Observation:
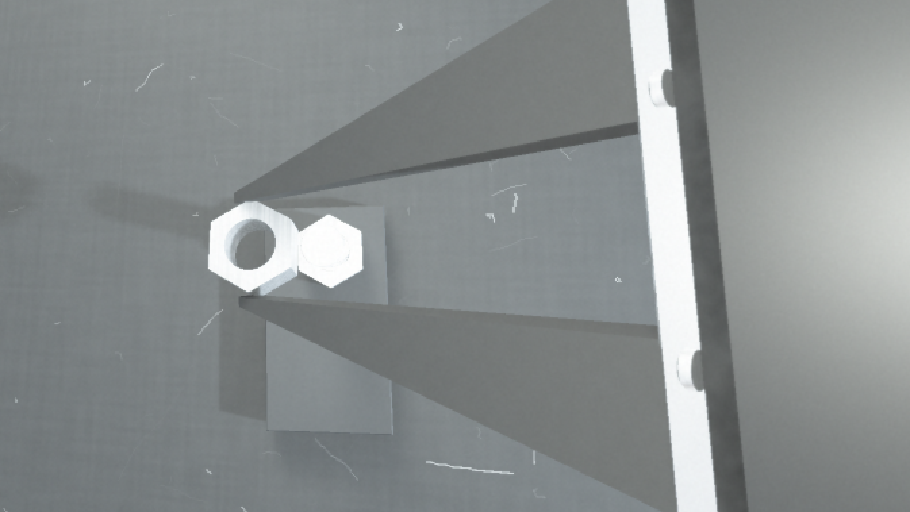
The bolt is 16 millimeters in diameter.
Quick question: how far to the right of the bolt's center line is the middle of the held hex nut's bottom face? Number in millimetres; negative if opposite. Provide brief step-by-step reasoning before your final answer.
Leading end at [259, 253], bolt at [322, 245]
Gap along the axis ≈ 13.6 mm
Pushed straight on, it lands at [267, 255]
Its miss has a component of 55.1 px to the left
Scale that way ≈ 2.83 px/mm
Offset = 55.1 / 2.83 = 19.5 mm
Final answer: -19.5

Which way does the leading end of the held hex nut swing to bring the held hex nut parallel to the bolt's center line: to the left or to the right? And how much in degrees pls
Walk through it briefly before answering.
Leading end at [259, 253]
10 mm back along its center line: [252, 246]
If it were straight, that would be at [253, 252]
The difference has a component of 0.6 px to the left
At about 3.13 px/mm, that's 0.6 / 3.13 = 0.2 mm
Its rear end leans asin(0.2 / 10) = 1° that way, so its leading end points to the right
Final answer: left, 1 deg

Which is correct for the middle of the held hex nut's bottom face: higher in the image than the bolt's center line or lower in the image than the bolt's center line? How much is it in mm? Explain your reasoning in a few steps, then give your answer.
Leading end at [259, 253], bolt at [322, 245]
Gap along the axis ≈ 13.6 mm
Pushed straight on, it lands at [267, 255]
Its miss has a component of 10.0 px toward the bottom of the picture
Scale that way ≈ 2.85 px/mm
Offset = 10.0 / 2.85 = 3.5 mm
Final answer: lower, 3.5 mm

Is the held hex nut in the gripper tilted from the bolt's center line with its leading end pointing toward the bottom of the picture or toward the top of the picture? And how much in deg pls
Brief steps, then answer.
Leading end at [259, 253]
10 mm back along its center line: [252, 246]
If it were straight, that would be at [253, 252]
The difference has a component of 5.5 px toward the top of the picture
At about 3.2 px/mm, that's 5.5 / 3.2 = 1.7 mm
Its rear end leans asin(1.7 / 10) = 10° that way, so its leading end points toward the bottom of the picture
Final answer: down, 10 deg
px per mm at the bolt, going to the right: 2.9
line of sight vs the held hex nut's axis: 18 deg
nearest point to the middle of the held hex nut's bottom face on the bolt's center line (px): [318, 242]
